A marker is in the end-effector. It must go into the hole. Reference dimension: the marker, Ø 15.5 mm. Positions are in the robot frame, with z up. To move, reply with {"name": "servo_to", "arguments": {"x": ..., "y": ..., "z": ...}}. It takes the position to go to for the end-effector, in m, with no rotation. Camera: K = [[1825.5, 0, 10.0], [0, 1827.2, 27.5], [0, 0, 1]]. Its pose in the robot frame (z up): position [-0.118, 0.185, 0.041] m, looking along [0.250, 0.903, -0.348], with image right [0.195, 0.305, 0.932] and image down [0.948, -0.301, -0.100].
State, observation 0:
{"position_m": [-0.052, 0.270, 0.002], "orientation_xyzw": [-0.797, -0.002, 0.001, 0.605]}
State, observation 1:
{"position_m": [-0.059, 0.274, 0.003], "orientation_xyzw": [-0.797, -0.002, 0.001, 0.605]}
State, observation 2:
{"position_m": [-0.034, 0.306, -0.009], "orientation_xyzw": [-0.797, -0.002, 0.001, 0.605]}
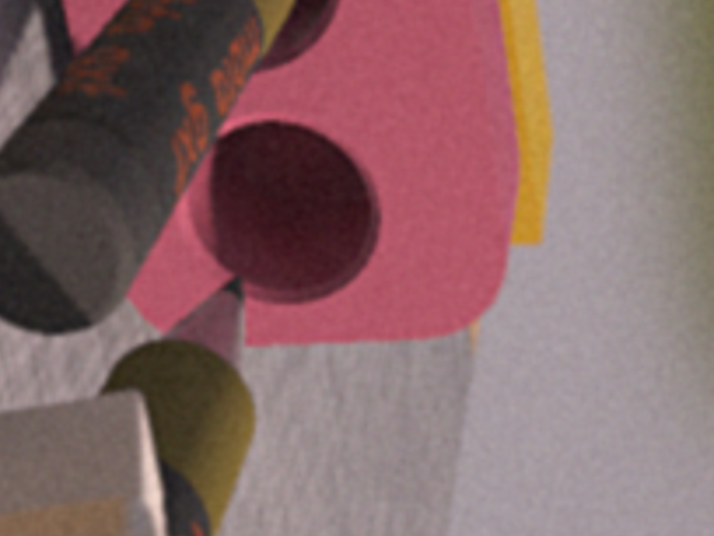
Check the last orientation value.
[-0.797, -0.002, 0.001, 0.605]

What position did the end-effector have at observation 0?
[-0.052, 0.270, 0.002]
